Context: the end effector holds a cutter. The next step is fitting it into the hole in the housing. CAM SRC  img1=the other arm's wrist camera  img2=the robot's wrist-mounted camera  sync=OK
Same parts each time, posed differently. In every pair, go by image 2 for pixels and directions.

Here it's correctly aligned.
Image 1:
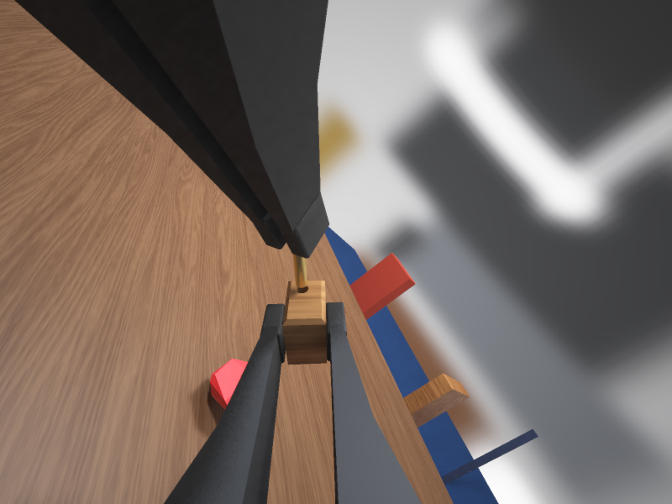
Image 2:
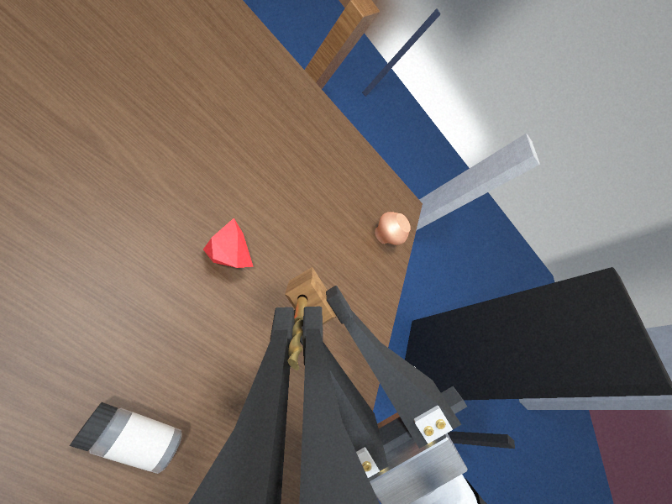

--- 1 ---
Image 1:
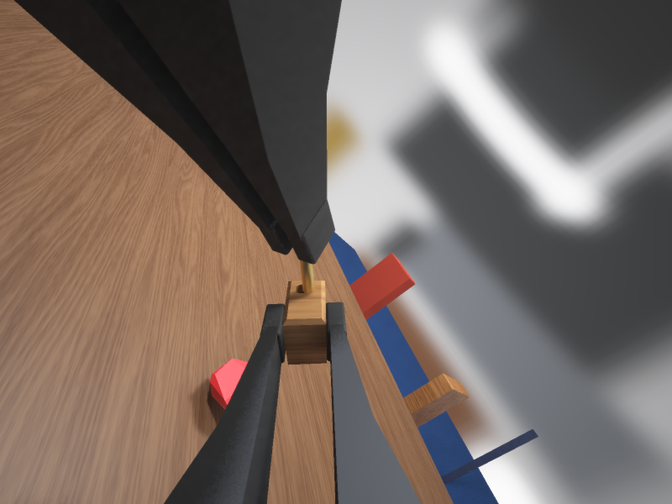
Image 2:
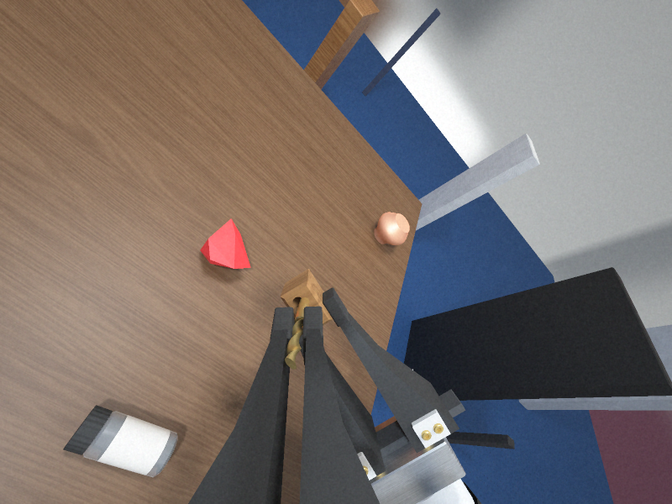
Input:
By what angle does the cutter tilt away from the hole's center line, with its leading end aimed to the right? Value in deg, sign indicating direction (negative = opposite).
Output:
2
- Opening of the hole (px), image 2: [298, 302]
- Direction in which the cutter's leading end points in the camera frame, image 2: [-0.03, -0.17, 0.99]

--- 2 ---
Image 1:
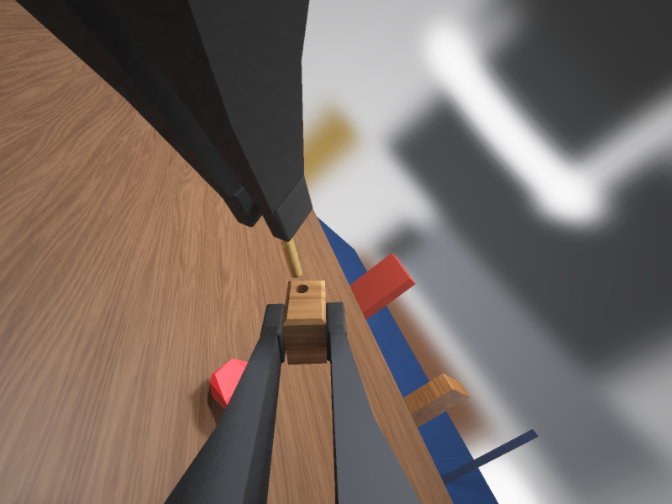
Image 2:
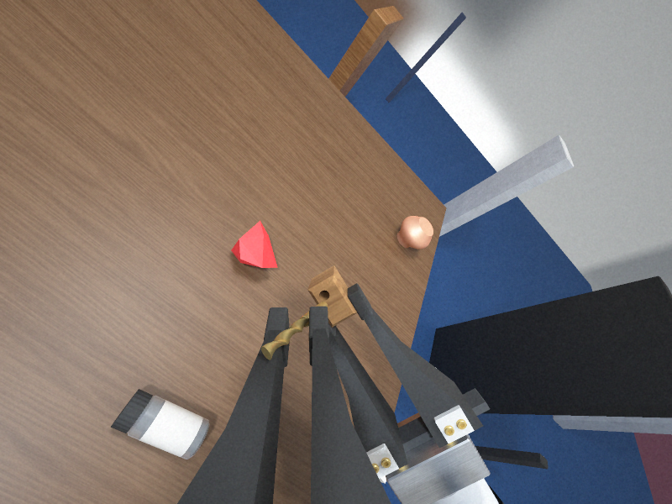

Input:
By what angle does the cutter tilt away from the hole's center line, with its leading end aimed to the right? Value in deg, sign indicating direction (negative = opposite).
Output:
16
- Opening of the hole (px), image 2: [324, 295]
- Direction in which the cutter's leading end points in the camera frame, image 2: [0.28, -0.08, 0.96]

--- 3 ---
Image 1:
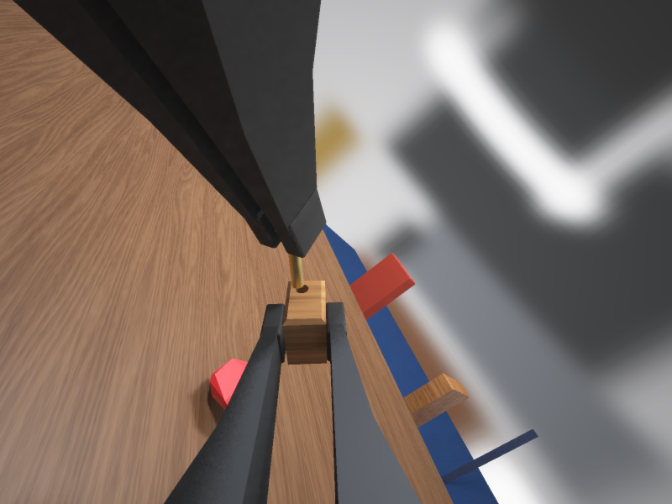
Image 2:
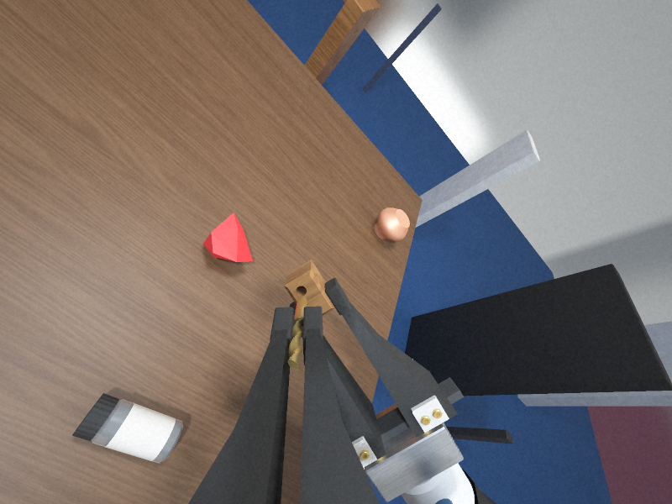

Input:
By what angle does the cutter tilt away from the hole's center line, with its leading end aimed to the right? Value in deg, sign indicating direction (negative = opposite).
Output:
0
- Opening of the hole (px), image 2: [301, 291]
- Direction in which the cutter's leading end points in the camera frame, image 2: [-0.07, -0.19, 0.98]

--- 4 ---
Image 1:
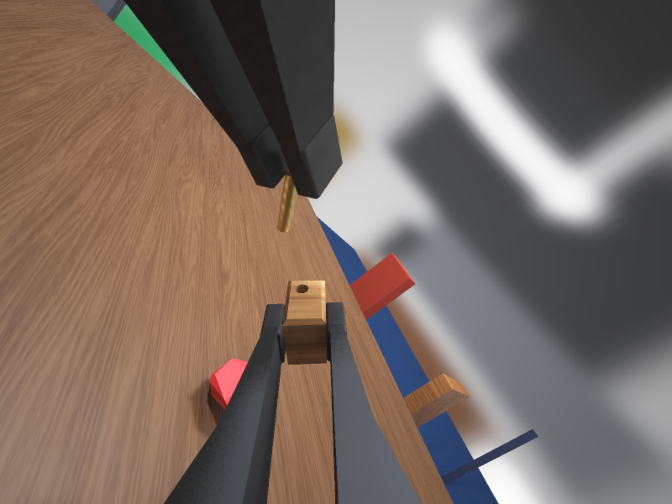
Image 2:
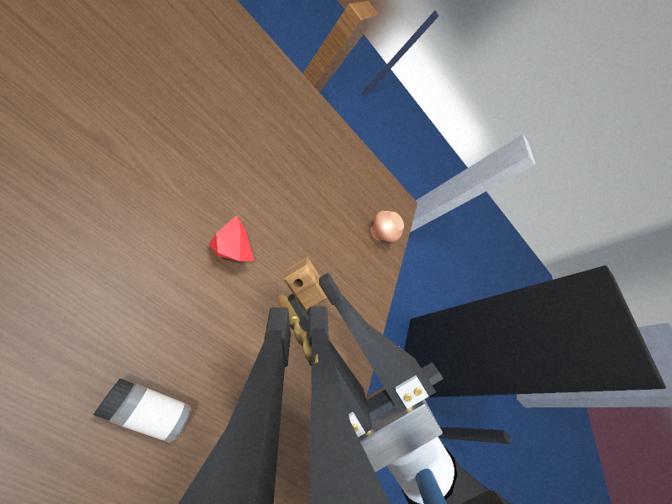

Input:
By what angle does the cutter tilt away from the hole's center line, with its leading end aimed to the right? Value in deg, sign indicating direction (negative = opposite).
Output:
-19
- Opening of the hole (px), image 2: [298, 283]
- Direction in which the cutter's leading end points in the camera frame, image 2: [-0.39, -0.24, 0.89]
